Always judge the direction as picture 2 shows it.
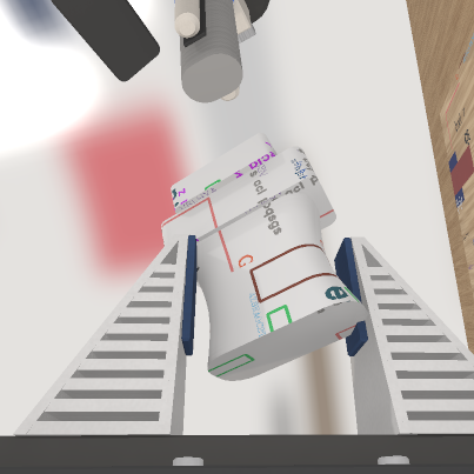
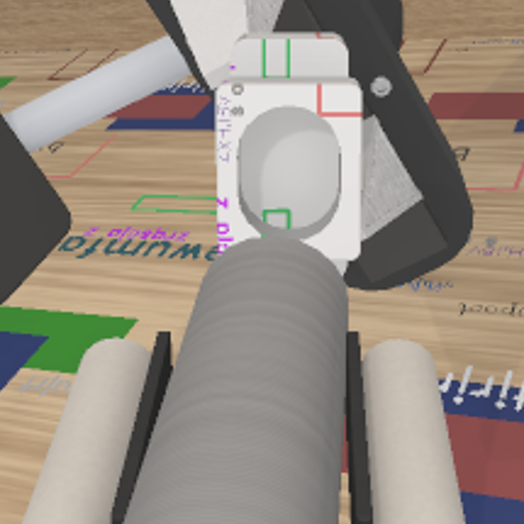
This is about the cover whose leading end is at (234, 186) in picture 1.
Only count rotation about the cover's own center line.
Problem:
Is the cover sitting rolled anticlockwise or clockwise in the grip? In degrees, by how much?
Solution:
clockwise, 30 deg
